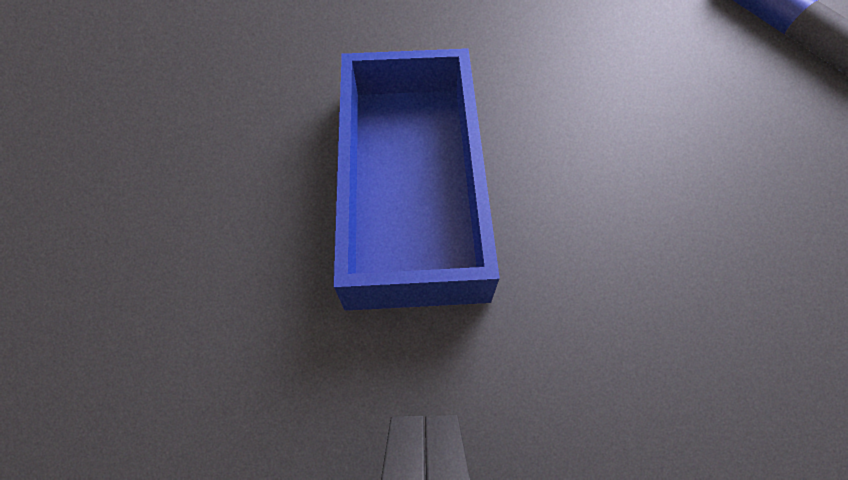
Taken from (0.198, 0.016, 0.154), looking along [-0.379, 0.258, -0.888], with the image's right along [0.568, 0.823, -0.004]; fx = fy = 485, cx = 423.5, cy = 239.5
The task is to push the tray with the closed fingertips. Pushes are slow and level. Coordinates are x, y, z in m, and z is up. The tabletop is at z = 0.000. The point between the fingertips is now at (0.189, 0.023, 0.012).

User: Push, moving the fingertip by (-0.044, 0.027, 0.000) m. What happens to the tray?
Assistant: It slides along with almost no turn.

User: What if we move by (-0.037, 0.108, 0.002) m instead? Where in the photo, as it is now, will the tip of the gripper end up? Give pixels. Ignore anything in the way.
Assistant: (616, 162)

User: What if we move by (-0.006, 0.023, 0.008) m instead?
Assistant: (482, 367)

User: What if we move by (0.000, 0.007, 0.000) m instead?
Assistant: (445, 427)
